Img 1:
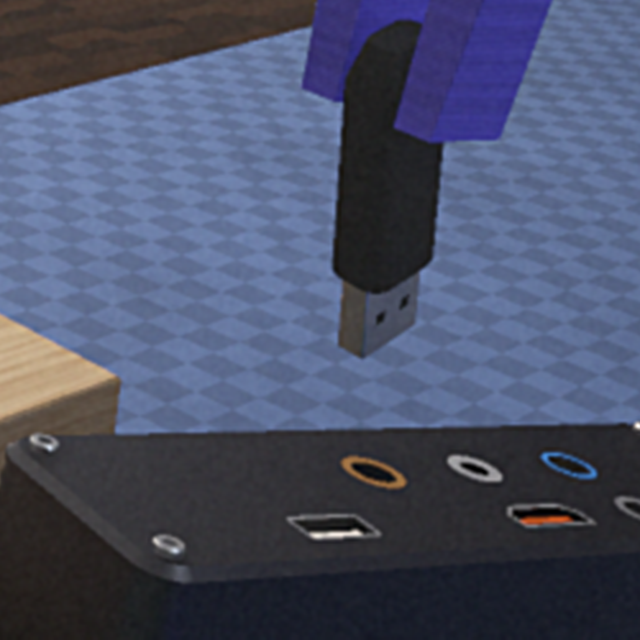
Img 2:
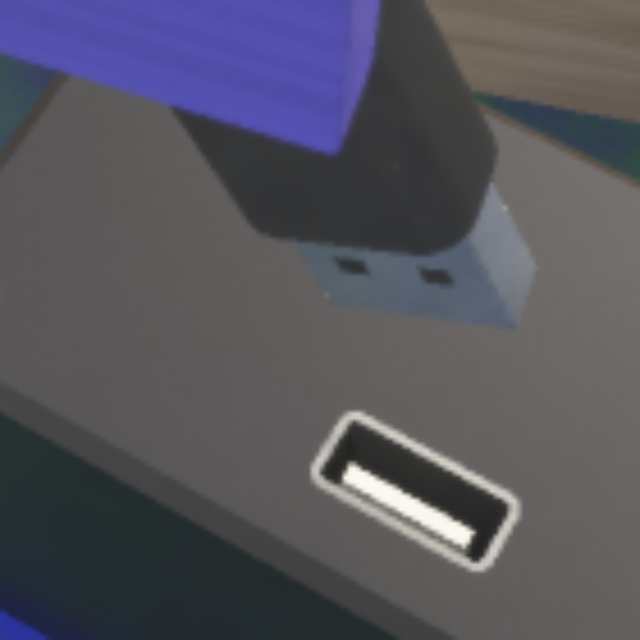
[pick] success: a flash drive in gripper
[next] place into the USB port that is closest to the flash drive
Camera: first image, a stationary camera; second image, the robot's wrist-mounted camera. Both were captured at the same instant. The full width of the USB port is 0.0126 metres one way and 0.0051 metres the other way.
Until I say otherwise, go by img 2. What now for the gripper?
Swing the flash drive's tail end 22.7° right, pivoting on its tip. Twist it 11.3° clockwise, as seen from its tail end. Shift the flash drive 2 mm right and 1 mm to the near side. Then guide it straight in.
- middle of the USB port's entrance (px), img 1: [334, 526]
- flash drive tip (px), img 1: [376, 335]
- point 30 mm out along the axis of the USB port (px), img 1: [389, 331]
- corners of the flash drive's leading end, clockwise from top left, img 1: [336, 346], [390, 310], [416, 325], [362, 361]
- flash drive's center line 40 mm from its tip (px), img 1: [396, 92]
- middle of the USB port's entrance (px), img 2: [414, 490]
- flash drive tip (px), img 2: [433, 285]
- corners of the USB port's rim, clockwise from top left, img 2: [352, 417], [513, 505], [479, 565], [317, 475]
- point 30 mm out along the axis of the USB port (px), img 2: [461, 298]
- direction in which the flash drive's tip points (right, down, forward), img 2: [0.40, 0.54, 0.74]
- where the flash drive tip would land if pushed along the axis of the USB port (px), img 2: [392, 474]
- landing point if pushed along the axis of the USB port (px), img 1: [323, 526]
